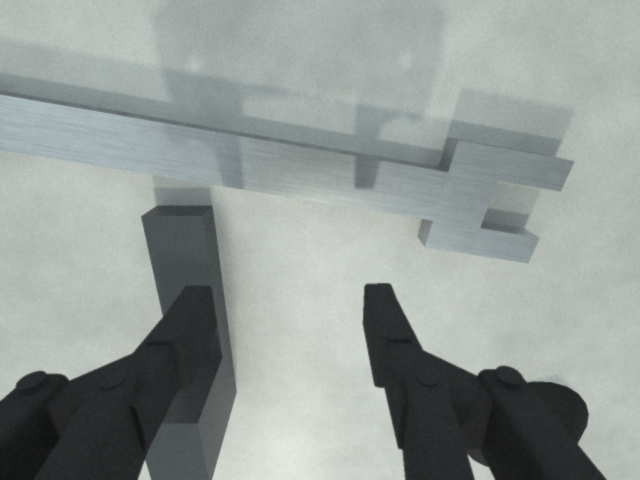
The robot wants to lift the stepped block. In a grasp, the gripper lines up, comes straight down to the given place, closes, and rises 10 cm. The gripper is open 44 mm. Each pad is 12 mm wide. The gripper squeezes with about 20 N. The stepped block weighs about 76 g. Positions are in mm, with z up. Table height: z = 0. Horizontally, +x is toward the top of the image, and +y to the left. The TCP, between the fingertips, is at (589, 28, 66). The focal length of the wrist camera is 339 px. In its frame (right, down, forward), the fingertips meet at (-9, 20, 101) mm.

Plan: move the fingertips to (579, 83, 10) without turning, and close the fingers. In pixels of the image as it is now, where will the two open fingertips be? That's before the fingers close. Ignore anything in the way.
(133, 256) and (228, 255)

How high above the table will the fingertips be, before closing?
10 mm

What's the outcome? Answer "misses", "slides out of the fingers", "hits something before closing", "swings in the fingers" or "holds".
holds

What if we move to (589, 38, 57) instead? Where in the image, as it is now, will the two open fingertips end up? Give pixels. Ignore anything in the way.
(191, 291) and (327, 289)

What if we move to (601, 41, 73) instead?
(155, 283) and (320, 281)

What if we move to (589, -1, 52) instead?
(314, 283) and (445, 281)
